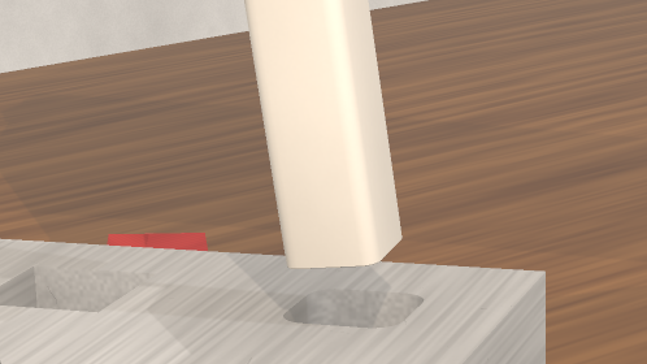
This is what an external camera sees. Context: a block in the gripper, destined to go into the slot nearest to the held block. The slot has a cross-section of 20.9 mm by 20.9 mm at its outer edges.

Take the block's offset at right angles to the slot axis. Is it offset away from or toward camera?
Toward

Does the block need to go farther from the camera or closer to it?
Farther from the camera, by 4.3 mm.

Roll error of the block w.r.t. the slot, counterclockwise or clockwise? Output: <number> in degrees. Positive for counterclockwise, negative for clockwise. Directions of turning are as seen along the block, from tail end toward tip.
0

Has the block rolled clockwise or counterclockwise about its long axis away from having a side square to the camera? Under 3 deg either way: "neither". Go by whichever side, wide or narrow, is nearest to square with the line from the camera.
clockwise

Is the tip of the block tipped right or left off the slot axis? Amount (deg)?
right, 7 deg

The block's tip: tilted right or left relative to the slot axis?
right

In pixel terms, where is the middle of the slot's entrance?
(353, 307)

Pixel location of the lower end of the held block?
(345, 252)

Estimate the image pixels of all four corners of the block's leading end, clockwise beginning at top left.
(282, 270), (315, 239), (406, 235), (376, 266)

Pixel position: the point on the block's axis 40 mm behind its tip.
(308, 14)

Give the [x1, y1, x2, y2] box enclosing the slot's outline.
[274, 287, 430, 329]

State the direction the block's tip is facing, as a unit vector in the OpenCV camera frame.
[0.16, 0.93, 0.32]

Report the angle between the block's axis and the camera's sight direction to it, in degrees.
74 deg

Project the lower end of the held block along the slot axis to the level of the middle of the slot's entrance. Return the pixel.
(346, 315)

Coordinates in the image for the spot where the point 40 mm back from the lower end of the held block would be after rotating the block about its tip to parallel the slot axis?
(337, 11)
